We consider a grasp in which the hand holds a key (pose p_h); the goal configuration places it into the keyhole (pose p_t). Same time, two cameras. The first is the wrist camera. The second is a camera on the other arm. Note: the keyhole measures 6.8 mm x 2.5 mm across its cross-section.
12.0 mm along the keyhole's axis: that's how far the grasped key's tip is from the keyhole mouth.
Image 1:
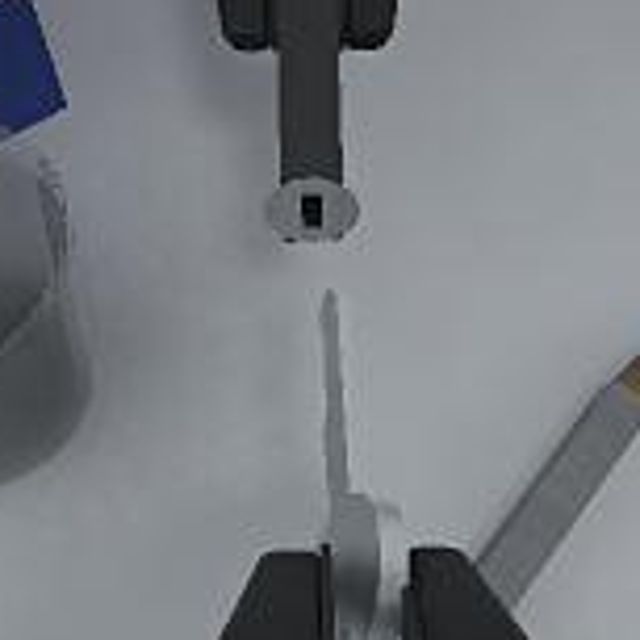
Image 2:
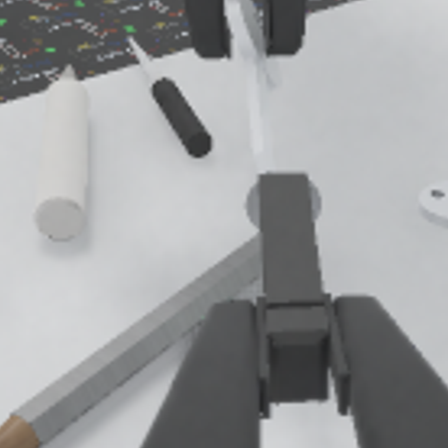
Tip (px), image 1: [332, 294]
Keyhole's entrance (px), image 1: [312, 211]
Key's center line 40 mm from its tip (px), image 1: [349, 562]
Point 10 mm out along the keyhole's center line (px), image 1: [313, 275]
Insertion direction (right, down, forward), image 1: [-0.03, -0.91, 0.41]
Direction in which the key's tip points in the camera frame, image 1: [-0.05, -0.83, 0.55]
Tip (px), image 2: [266, 176]
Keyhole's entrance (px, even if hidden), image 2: [283, 205]
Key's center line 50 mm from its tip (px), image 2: [252, 25]
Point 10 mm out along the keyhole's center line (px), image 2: [280, 175]
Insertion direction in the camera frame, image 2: [0.05, 0.58, -0.82]
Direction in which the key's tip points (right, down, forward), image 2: [0.08, 0.70, -0.70]
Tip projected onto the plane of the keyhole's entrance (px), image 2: [269, 212]
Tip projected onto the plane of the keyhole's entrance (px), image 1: [330, 216]
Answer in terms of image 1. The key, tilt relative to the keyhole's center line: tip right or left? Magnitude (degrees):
Left, 1 deg
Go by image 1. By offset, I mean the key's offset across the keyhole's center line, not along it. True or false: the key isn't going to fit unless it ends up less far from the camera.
True
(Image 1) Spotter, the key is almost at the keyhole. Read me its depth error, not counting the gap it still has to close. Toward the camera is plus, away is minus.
-1.2 mm
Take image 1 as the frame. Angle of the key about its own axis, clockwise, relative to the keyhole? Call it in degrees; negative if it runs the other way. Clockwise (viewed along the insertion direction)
23
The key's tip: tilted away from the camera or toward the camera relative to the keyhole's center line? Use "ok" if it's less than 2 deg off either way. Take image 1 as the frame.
Away
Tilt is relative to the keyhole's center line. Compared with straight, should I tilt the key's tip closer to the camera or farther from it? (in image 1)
Closer to the camera.
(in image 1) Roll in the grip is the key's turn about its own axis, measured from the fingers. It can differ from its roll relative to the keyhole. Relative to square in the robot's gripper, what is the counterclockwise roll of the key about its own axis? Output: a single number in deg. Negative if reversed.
-23
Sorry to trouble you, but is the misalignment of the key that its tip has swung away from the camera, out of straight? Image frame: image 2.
Yes
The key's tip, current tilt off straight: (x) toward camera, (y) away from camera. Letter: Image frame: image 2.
y
